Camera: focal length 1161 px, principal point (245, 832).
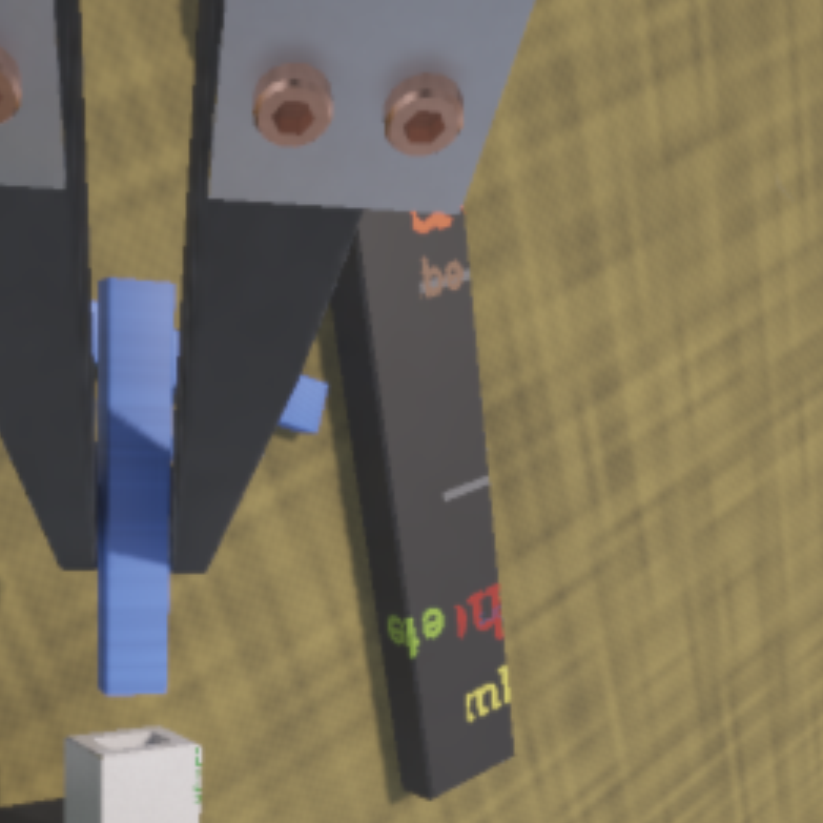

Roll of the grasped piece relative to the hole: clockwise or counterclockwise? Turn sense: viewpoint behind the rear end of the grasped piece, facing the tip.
clockwise
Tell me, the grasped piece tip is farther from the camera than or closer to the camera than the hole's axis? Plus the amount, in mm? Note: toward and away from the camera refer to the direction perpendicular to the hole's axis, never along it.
0.2 mm farther
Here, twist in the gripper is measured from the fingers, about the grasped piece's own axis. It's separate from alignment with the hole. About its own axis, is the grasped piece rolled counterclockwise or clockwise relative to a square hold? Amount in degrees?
16.3° counterclockwise
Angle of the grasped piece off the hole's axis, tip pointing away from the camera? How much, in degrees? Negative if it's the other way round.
0.0
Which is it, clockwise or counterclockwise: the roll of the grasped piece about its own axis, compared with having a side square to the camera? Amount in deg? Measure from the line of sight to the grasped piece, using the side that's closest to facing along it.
16.3° counterclockwise
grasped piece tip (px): (132, 690)
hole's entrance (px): (132, 740)
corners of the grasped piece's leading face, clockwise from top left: (97, 687), (156, 685), (167, 693), (106, 695)
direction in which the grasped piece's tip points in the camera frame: [-0.04, 0.94, 0.34]
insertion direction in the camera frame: [-0.04, 0.94, 0.34]
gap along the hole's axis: 6.4 mm
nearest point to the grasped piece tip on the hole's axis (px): (133, 690)
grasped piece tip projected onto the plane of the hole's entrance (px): (131, 739)
